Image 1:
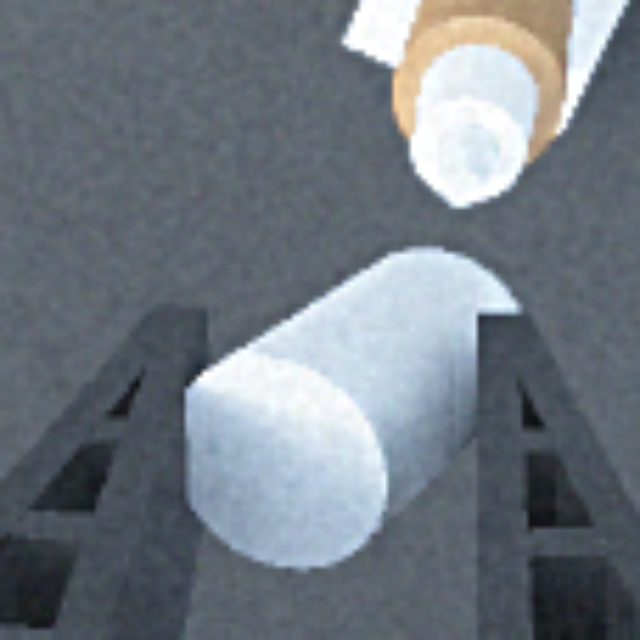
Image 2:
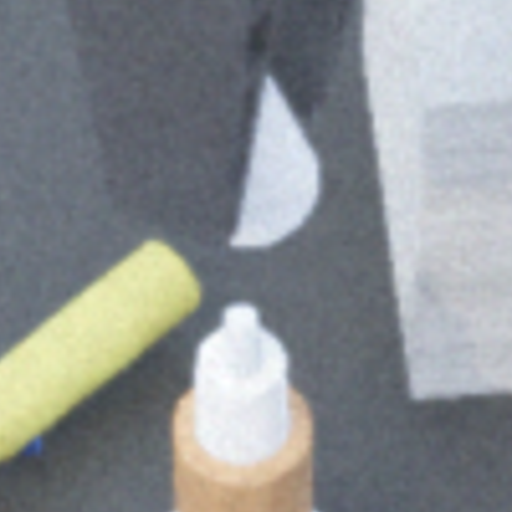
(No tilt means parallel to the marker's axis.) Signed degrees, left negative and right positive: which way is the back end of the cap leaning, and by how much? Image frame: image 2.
-15.0°

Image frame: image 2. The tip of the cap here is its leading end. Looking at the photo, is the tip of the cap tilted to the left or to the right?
To the right.

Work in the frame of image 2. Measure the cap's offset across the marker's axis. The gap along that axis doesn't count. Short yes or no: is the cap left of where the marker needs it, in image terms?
No

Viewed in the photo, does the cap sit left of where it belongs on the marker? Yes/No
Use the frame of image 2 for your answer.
No

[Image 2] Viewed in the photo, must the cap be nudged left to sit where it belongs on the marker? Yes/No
Yes

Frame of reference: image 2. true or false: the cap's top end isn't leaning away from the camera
true
